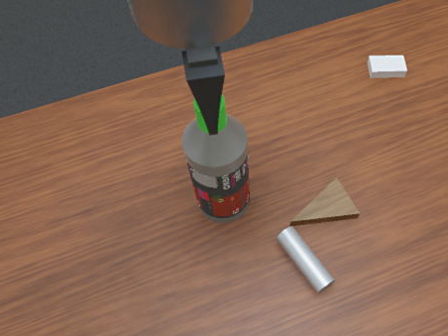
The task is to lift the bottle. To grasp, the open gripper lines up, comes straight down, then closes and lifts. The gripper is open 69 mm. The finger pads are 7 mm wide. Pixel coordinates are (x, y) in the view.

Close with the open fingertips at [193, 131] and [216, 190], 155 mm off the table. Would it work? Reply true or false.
false
